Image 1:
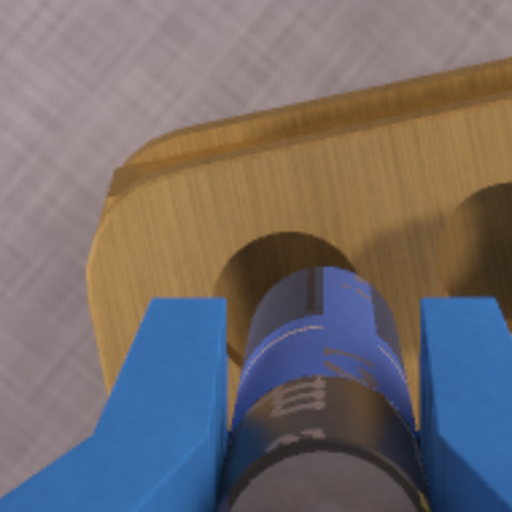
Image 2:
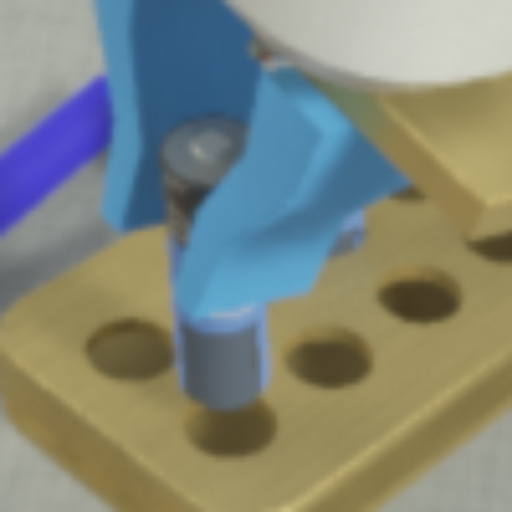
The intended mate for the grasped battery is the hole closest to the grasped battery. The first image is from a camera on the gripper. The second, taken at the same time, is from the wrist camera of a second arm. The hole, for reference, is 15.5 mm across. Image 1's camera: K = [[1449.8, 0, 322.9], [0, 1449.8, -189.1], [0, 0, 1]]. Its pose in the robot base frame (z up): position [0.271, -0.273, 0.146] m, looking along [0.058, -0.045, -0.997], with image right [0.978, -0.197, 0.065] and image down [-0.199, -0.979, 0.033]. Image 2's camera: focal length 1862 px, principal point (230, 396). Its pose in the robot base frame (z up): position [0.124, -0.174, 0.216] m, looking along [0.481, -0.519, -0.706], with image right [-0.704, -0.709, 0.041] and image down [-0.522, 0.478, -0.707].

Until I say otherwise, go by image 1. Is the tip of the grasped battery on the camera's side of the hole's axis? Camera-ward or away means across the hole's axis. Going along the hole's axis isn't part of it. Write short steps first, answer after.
Image 1: tip at (323, 342), hole at (287, 307)
Image 2: tip at (223, 375), hole at (229, 423)
Let g be the gap along the axis, d the offset away from image 1's camera, and s the offset to the right in image 1
s ≈ 3.0 mm
In image 1 it looks 3.6 mm out along the axis: 0.36 g + 0.93 d - 0.03 s = 3.6
In image 2 it looks 7.6 mm out along the axis: 0.7 g + 0.49 d + 0.52 s = 7.6
Solving: g = 8.0 mm, d = 0.9 mm
=> no
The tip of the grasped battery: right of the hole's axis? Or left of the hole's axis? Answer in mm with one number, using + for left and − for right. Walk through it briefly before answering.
Tip at (323, 342), hole at (287, 307)
Gap along the axis ≈ 8.1 mm
Pushed straight in, it lands at (318, 310)
Its miss has a component of 29.4 px right
Scale that way ≈ 9.93 px/mm
Offset = 29.4 / 9.93 = 3.0 mm
=> -3.0
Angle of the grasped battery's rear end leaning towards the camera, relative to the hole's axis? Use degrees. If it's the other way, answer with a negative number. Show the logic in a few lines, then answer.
If it were straight, the grasped battery would be seen about 22° from end-on
It's seen about 14° from end-on
Its rear end leans 22 - 14 = 8° towards the camera, so its tip points away from the camera
=> +8
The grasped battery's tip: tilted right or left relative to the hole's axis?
right
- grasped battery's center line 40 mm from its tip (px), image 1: (323, 499)
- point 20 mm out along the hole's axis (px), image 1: (297, 393)
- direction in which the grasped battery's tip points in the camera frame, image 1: [0.00, 0.10, 1.00]
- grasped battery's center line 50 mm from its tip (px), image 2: (210, 149)
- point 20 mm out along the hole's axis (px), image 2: (235, 332)
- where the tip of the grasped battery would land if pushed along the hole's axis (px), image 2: (221, 411)
